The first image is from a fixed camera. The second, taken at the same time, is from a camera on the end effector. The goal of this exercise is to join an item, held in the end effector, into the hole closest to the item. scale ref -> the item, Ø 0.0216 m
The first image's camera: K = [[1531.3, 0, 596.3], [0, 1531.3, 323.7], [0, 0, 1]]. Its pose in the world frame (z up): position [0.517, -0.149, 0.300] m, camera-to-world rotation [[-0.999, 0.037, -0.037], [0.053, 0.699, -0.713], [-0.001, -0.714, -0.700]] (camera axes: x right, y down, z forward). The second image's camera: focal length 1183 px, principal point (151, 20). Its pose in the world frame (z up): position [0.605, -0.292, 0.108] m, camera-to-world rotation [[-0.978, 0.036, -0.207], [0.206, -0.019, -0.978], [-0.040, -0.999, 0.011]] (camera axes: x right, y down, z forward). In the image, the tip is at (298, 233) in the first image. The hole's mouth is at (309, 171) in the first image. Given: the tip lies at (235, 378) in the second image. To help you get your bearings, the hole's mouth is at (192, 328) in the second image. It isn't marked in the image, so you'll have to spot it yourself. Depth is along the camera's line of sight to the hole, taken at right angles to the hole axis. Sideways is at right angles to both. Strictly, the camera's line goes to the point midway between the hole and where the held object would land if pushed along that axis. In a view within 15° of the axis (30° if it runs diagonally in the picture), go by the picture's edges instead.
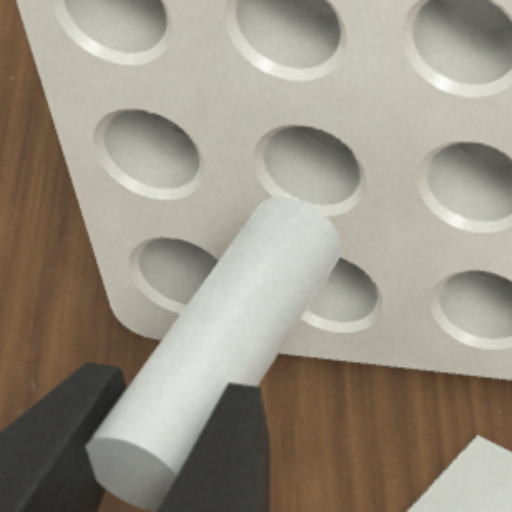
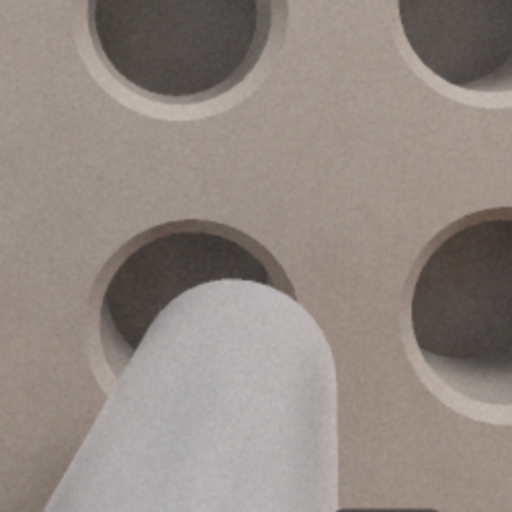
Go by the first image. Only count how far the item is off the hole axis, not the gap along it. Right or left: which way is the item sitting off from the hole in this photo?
right
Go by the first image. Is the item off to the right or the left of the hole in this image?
The right
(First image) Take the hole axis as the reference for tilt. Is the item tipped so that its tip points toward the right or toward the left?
Its tip points toward the right.
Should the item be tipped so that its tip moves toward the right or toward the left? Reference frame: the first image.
Its tip should move toward the left.
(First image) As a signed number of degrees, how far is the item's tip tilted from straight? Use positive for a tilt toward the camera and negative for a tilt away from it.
+4.4°
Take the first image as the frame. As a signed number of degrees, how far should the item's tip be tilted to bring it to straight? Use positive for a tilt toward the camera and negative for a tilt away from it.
-4.4°
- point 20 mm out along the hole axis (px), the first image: (284, 225)
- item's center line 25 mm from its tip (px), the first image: (248, 307)
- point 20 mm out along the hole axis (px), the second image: (198, 373)
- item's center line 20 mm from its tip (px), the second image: (218, 445)
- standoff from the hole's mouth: 22.2 mm
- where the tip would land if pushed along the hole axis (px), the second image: (223, 327)
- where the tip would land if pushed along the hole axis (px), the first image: (325, 173)
